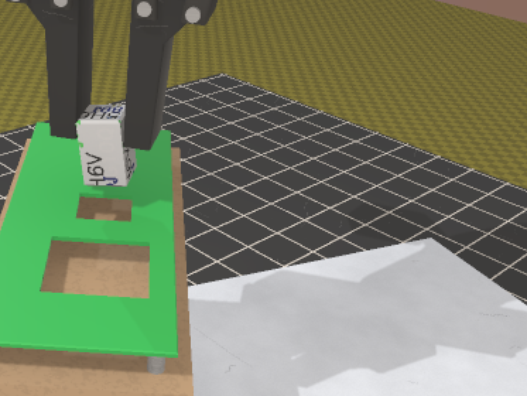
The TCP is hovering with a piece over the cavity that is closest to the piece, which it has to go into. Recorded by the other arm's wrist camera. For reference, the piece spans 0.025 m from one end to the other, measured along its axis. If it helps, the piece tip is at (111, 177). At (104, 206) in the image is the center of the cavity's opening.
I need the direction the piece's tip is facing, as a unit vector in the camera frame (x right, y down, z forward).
[0.10, 0.84, 0.53]
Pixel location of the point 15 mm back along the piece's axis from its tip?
(106, 138)
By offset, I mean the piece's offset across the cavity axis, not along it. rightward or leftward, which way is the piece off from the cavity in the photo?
rightward
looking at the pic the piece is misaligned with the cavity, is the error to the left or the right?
to the right
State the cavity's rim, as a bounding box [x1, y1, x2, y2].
[75, 192, 132, 221]
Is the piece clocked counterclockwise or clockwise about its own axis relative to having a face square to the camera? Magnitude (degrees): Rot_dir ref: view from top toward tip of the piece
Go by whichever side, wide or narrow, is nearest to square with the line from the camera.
18° clockwise
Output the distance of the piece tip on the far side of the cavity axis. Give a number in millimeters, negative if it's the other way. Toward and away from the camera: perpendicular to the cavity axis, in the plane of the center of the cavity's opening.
+5.8
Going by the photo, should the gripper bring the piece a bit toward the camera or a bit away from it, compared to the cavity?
A bit toward the camera, 5.8 mm.
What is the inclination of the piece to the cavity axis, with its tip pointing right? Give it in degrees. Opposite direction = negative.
+9
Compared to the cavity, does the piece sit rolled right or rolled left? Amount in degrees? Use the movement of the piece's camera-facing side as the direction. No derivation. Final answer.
12° left
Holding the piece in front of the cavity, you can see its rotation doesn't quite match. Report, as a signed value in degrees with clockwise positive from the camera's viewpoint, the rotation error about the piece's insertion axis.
+12 degrees
